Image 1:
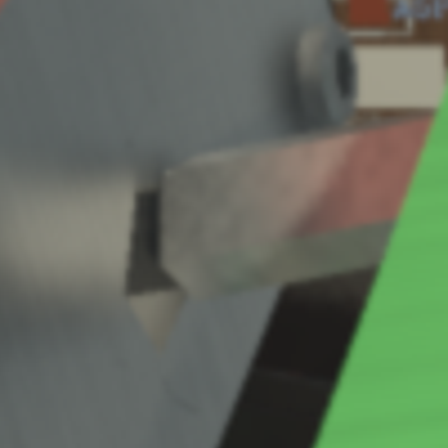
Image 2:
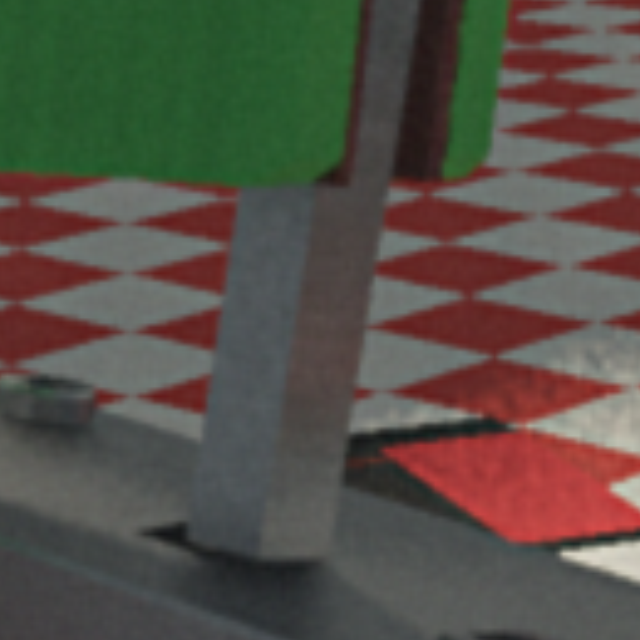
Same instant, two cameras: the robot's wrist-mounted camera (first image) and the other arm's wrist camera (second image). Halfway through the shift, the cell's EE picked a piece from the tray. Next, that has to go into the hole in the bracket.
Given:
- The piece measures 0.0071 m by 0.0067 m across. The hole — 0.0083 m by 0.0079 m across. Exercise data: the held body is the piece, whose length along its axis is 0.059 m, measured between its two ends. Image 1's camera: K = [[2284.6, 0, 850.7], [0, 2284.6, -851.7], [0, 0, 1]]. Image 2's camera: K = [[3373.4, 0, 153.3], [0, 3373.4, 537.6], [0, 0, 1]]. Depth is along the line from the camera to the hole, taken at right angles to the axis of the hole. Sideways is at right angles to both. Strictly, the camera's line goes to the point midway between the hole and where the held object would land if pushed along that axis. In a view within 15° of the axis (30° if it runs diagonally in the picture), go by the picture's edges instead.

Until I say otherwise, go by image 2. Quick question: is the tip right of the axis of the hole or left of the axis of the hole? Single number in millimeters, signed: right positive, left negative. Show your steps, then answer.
Tip at x=256, y=549, hole at x=219, y=540
Gap along the axis ≈ 0.2 mm
Pushed straight in, it lands at x=255, y=554
Its miss has a component of 37.4 px right
Scale that way ≈ 20.04 px/mm
Offset = 37.4 / 20.04 = 1.9 mm
Final answer: 1.9

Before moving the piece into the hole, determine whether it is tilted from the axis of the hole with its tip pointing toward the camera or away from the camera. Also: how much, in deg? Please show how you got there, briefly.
If it were straight, the piece would be seen about 78° from end-on
It's seen about 79° from end-on
Its tail end leans 79 - 78 = 1° away from the camera, so its tip points toward the camera
Final answer: Toward, 1°

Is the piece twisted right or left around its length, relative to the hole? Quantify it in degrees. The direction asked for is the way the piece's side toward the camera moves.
Right, 11°

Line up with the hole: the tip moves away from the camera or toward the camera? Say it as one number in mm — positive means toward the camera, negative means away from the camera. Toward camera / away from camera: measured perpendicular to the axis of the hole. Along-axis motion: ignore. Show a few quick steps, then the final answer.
Image 2: tip at x=256, y=549, hole at x=219, y=540
Image 1: tip at x=180, y=226, hole at x=158, y=260
Let g be the gap along the axis, d the offset away from image 2's camera, and s the offset to the right in image 2
s ≈ 1.9 mm
In image 2 it looks -0.2 mm out along the axis: 0.98 g + 0.2 d = -0.2
In image 1 it looks 1.2 mm out along the axis: 0.92 g - 0.39 d + 0.07 s = 1.2
Solving: g = 0.2 mm, d = -2.2 mm
Final answer: -2.2

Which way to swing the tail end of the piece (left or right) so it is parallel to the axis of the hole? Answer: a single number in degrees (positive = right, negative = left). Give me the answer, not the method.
-1
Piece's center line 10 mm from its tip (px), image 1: x=363, y=189
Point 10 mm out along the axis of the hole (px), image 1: x=346, y=228
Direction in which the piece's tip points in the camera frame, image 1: [-0.97, 0.22, 0.06]
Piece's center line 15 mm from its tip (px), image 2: x=303, y=251
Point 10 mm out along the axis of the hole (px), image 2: x=245, y=345
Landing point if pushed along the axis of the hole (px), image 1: x=176, y=227

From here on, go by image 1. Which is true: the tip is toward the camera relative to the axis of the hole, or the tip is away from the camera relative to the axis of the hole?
Away

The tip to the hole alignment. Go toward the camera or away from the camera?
Toward
